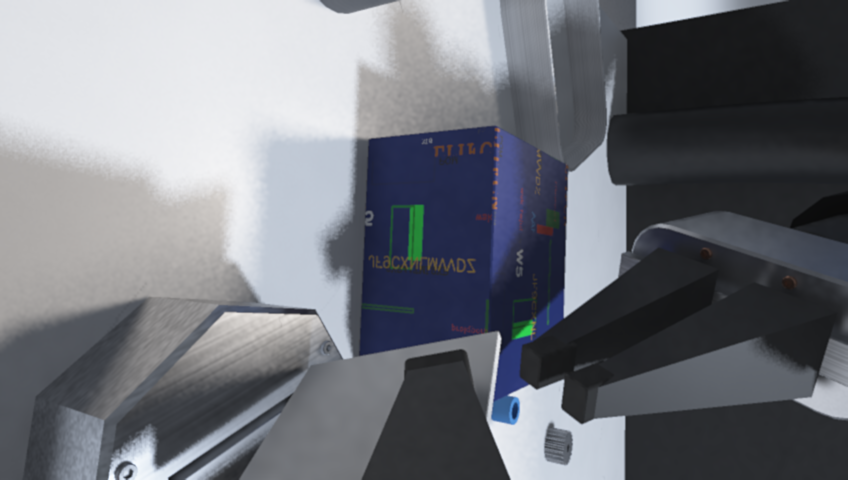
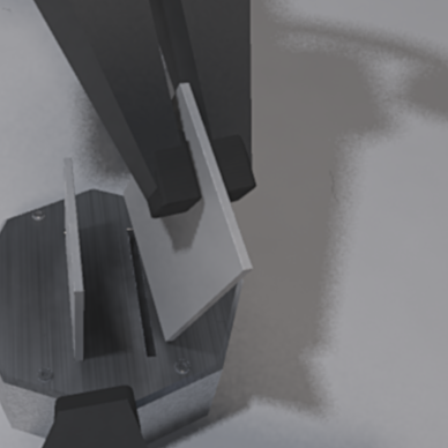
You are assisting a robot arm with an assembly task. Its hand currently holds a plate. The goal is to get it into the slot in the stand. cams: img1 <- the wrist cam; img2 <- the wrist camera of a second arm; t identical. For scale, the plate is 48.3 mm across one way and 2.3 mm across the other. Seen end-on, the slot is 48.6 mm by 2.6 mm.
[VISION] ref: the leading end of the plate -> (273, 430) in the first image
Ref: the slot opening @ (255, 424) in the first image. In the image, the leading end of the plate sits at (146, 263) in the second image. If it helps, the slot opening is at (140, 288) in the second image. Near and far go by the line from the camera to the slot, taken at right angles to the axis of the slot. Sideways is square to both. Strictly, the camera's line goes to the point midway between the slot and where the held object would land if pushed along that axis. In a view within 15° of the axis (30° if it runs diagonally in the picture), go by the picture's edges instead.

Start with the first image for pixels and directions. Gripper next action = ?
Swing the plate's back end 19 degrees toward the bottom of the picture and 6 degrees nearer to the camera, pivoting on its leading end. Twist it 11 degrees clockwise, as seen from its back end. Shift the plate 3 mm further from the camera. Then slide it straight in.
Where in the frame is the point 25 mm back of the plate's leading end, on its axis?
(366, 416)
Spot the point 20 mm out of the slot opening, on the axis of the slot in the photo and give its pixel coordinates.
(314, 440)
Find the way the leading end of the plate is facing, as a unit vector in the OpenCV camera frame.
[-0.92, 0.23, 0.31]
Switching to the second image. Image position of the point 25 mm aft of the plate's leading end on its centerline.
(173, 227)
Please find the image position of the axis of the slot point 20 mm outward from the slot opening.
(145, 245)
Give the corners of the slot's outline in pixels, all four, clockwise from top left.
(127, 229), (135, 228), (155, 356), (146, 356)
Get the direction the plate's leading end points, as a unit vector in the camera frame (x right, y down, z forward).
[-0.20, 0.38, 0.90]
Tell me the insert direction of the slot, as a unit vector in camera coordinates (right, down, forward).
[0.00, 0.63, 0.78]
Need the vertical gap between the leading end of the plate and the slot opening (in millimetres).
9 mm
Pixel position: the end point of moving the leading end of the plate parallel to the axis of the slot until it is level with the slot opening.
(144, 282)
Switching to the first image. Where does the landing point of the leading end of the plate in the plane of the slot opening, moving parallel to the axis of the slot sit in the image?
(248, 423)
